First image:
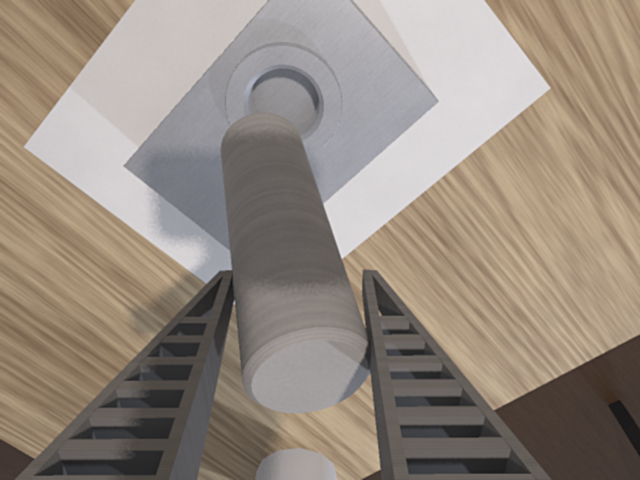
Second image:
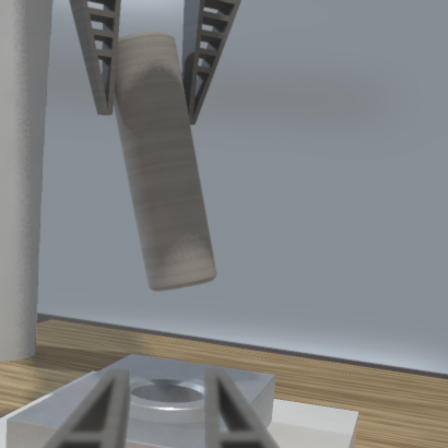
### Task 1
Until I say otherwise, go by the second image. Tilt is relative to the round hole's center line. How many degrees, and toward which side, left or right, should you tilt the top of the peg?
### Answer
14 degrees, right
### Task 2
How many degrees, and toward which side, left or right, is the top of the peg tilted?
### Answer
14 degrees, left
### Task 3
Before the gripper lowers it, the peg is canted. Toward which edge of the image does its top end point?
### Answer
Left
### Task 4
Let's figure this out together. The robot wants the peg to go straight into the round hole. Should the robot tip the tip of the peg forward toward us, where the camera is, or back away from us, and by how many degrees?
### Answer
Back away from us, 4 degrees.
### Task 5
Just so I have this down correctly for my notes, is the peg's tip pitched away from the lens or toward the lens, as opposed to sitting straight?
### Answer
Toward
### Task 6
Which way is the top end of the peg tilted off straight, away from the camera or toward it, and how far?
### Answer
Away from the camera, 4 degrees
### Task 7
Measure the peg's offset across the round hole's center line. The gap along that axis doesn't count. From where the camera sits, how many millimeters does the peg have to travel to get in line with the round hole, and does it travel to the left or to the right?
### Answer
3.2 mm, to the left
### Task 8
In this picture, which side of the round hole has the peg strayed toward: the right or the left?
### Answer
It has strayed toward the right.
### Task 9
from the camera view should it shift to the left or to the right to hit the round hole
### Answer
to the left
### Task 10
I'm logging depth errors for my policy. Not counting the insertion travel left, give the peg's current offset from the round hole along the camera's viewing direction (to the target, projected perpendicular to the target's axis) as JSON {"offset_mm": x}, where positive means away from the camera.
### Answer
{"offset_mm": 4.0}
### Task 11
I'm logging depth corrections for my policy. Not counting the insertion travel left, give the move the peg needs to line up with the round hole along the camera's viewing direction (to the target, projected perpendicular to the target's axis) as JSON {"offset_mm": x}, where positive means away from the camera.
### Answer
{"offset_mm": -4.0}
